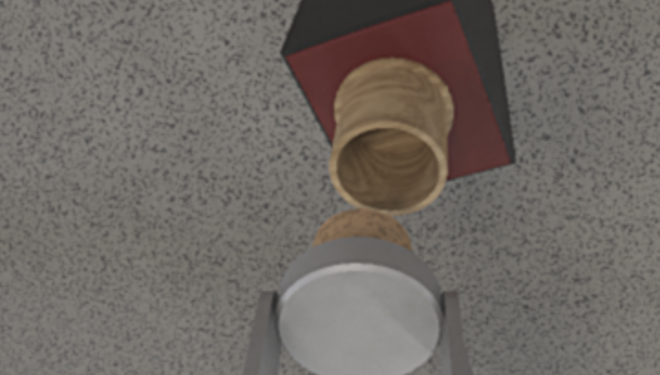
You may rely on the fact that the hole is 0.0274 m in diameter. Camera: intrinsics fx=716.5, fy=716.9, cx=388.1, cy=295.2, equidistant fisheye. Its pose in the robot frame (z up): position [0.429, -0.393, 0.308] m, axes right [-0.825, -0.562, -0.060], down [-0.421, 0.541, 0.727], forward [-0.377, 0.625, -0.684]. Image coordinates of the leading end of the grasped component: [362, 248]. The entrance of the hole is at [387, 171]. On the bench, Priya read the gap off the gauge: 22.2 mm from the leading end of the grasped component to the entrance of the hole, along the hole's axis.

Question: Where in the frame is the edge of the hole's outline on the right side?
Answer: [439, 177]

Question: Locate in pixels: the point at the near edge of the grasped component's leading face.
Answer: [366, 208]

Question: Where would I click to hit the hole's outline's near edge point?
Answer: [393, 128]

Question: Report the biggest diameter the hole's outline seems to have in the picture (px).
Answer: 104 px

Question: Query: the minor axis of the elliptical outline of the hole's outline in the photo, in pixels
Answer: 82 px

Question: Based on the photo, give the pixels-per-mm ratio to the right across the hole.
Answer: 3.8

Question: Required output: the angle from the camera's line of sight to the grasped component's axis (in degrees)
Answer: 39°

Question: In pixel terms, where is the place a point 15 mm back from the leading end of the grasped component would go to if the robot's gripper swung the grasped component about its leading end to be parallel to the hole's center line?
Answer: [356, 292]

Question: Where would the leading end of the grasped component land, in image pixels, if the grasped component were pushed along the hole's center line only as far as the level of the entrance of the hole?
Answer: [369, 192]

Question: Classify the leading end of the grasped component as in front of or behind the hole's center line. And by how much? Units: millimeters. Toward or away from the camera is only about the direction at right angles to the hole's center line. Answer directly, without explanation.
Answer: behind, 7.8 mm

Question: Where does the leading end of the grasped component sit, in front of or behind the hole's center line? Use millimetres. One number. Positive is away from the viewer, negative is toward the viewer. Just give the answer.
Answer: +7.8

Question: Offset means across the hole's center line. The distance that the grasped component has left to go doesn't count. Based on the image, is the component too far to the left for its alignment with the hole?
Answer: Yes

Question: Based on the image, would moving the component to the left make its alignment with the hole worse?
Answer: Yes

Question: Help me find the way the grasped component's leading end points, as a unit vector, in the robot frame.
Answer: [0.01, 0.09, -1.00]

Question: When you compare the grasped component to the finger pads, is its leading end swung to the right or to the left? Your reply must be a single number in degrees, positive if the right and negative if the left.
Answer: 0

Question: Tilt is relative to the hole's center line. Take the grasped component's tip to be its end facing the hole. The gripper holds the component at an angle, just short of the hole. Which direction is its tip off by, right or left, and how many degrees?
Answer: Left, 3 degrees

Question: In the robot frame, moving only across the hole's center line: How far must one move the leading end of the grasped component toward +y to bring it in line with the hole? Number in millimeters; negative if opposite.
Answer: -8.9

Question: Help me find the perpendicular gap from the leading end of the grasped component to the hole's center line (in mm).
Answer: 8.9 mm
